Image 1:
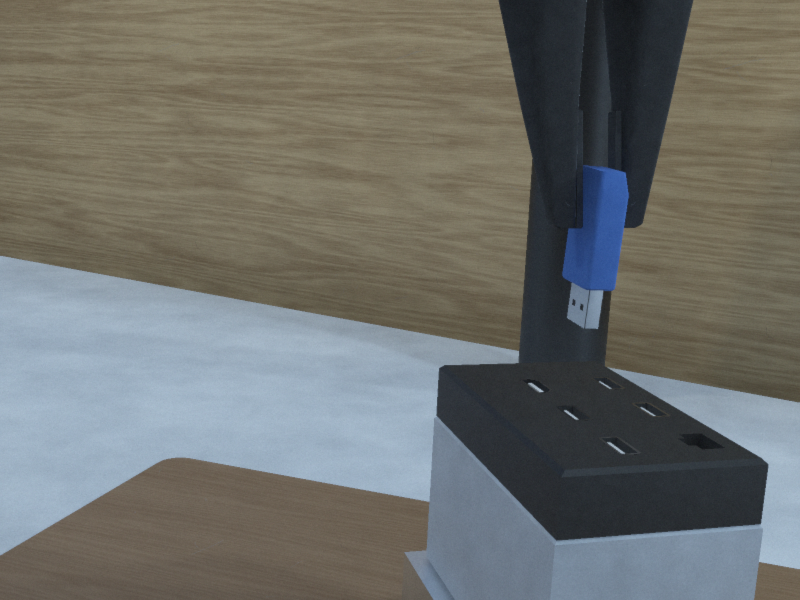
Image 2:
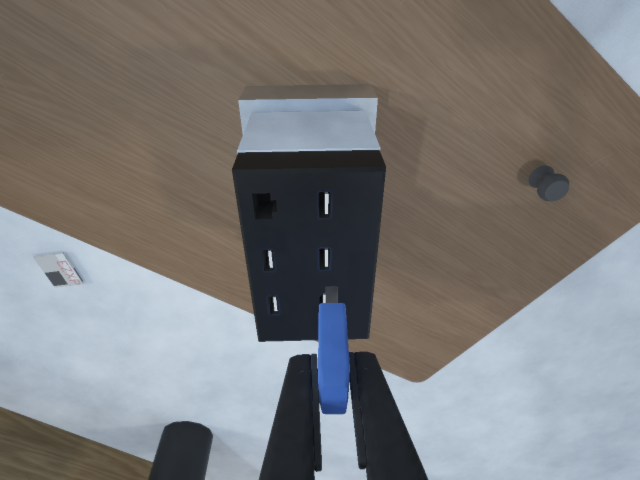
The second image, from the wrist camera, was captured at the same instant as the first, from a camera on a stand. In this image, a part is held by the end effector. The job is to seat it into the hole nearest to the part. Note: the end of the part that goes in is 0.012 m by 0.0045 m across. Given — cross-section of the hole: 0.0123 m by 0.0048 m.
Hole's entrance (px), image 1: [574, 412]
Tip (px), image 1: [582, 323]
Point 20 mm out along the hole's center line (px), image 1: [579, 348]
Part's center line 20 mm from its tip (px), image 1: [591, 256]
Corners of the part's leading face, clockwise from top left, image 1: [566, 318], [580, 318], [598, 329], [584, 329]
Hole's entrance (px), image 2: [324, 259]
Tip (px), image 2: [331, 297]
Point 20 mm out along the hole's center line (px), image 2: [326, 289]
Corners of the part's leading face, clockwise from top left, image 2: [325, 285], [337, 285], [336, 308], [325, 308]
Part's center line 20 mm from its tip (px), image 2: [332, 335]
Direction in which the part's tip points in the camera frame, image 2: [0.01, -0.54, 0.84]
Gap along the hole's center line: 28.4 mm
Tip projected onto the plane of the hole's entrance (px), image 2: [328, 253]
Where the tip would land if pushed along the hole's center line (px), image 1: [574, 416]
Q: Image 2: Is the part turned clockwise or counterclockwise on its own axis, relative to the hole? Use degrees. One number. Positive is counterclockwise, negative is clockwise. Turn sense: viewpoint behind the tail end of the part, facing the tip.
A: 0
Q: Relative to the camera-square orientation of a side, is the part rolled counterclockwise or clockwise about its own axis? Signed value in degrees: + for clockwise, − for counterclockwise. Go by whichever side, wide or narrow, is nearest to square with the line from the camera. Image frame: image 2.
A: 2
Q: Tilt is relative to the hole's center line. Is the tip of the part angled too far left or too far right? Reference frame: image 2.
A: Too far right
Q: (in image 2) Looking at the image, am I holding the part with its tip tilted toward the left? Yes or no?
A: No
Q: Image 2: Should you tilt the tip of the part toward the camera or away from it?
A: toward
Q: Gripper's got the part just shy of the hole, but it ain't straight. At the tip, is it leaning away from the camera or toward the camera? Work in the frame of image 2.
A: Away
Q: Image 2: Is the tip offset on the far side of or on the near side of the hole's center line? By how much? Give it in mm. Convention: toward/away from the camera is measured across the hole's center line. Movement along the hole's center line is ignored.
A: 3.1 mm to the near side
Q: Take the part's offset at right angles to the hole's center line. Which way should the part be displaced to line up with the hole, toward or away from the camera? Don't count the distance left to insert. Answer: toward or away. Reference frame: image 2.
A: away
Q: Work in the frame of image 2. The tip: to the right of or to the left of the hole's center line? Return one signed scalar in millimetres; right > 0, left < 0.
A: 1.8
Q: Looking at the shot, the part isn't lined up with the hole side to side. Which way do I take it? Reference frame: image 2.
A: Left
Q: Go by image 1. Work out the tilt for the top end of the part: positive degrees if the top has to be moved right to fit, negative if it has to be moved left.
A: -3°
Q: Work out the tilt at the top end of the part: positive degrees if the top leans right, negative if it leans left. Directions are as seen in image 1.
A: +3°
